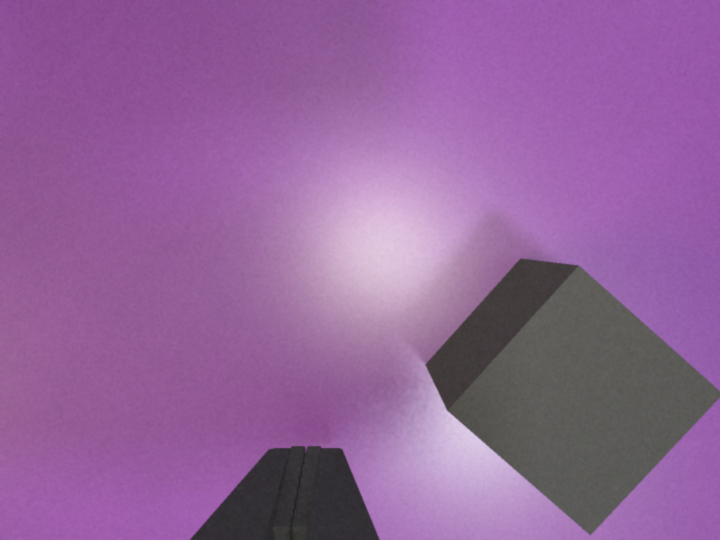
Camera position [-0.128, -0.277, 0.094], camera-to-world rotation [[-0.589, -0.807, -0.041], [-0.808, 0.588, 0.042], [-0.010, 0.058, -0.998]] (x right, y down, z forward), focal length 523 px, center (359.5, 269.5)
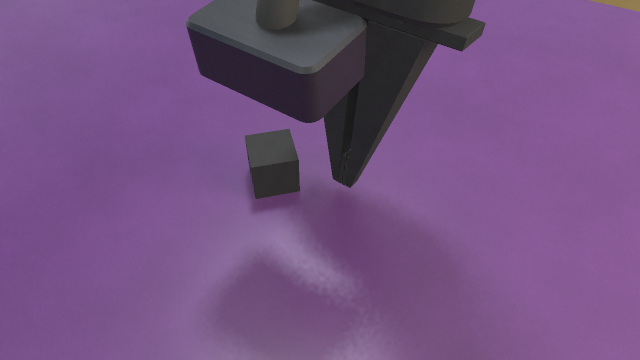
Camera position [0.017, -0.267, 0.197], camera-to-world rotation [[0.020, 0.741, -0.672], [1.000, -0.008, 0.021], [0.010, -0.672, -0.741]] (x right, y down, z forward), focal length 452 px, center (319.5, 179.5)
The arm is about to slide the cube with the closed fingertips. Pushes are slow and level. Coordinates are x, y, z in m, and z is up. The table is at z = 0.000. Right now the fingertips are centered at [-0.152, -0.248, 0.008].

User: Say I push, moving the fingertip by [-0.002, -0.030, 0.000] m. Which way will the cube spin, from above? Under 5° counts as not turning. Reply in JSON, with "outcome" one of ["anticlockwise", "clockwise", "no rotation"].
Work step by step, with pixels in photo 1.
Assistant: The push goes from [307, 462] to [459, 368].
In photo 1, it goes mostly right.
The center of mass is at [550, 376]. Projected to the push's height, it's at [541, 370].
The push's line passes above the center of mass.
Pushing right, above the center of mass, turns it clockwise.
Answer: {"outcome": "clockwise"}
